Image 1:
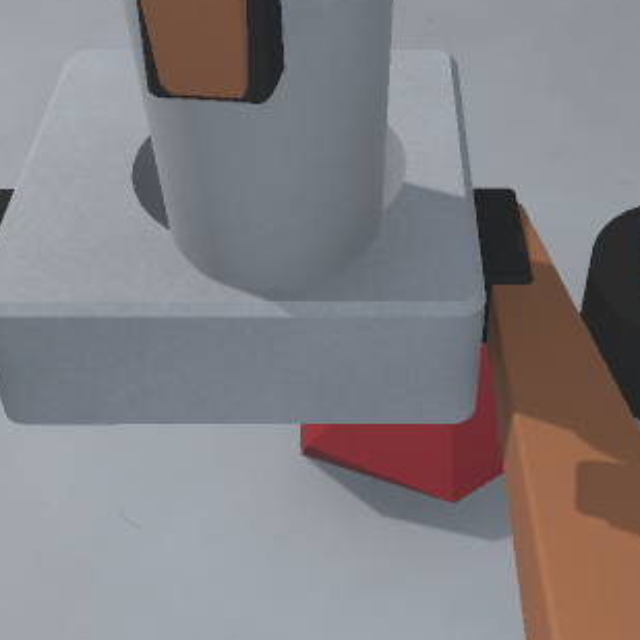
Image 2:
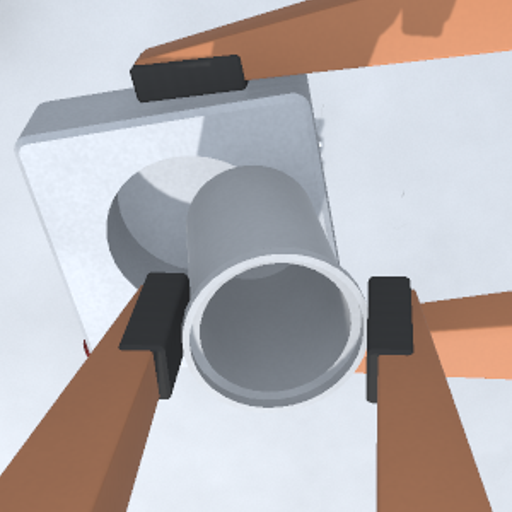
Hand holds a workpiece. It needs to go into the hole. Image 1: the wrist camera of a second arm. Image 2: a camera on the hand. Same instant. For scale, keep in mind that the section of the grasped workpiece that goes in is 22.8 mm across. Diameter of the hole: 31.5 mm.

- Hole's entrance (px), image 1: (270, 162)
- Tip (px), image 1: (275, 208)
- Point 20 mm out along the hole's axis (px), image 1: (259, 5)
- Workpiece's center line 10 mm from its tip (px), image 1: (270, 138)
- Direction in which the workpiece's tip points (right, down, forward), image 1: [0.00, 0.69, 0.73]
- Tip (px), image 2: (251, 225)
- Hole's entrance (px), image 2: (196, 237)
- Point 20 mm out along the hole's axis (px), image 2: (187, 296)
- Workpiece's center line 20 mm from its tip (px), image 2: (264, 280)
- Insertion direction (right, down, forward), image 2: [-0.09, -0.55, 0.83]
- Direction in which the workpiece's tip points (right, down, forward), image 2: [-0.21, -0.52, 0.83]
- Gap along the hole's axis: 0.2 cm
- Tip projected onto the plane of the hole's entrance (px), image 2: (251, 221)
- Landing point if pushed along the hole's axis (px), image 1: (276, 219)
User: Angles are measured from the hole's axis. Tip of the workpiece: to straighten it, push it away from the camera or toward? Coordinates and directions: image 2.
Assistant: Toward
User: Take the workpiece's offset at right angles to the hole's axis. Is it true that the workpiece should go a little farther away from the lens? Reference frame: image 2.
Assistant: Yes
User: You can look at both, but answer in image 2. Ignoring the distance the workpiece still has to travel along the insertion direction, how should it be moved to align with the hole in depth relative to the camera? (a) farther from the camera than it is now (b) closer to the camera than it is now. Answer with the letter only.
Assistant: a
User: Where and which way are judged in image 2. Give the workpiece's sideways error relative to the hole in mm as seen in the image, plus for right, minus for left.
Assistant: +10 mm
